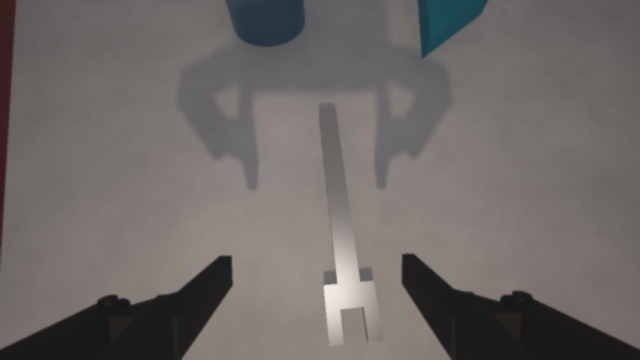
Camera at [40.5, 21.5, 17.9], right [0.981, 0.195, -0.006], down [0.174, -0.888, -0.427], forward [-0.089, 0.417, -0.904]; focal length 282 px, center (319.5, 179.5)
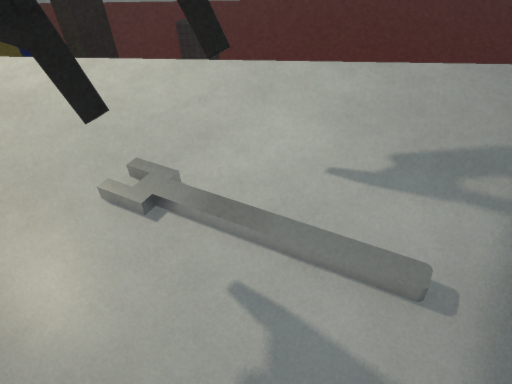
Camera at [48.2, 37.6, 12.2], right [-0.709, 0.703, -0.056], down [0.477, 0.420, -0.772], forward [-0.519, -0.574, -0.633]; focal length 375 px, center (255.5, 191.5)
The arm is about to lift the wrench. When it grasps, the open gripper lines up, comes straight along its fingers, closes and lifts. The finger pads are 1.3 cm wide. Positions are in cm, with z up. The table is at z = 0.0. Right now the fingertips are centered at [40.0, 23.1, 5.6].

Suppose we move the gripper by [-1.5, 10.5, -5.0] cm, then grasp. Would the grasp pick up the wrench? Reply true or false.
true
